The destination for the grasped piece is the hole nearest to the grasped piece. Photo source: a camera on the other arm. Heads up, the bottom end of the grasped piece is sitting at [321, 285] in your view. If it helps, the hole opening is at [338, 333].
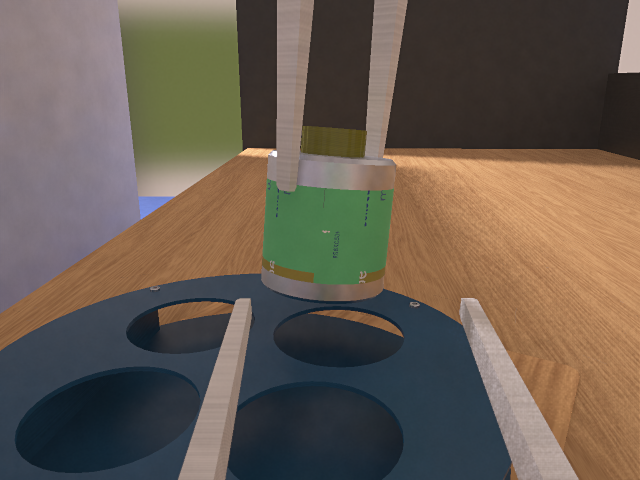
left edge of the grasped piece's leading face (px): [265, 280]
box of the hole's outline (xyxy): [273, 306, 403, 367]
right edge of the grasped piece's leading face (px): [378, 289]
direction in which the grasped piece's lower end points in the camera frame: [-0.08, 0.98, 0.20]
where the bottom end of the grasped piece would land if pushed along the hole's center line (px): [321, 326]
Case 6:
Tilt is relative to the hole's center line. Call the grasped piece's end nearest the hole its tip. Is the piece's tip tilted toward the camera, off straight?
Yes.
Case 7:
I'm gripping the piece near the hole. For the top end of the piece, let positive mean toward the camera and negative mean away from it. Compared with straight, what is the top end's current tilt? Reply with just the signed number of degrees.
-5.3
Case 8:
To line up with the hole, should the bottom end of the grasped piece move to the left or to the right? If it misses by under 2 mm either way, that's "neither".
right
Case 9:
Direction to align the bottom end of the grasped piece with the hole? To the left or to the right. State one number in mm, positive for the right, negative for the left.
+8.2
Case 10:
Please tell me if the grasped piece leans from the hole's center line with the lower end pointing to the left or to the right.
left
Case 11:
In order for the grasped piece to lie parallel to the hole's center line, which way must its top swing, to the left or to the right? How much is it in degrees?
4.5° left
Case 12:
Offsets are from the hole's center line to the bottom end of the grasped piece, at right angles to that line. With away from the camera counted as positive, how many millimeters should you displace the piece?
-6.8 mm
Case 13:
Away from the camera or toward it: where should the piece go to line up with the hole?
Toward it
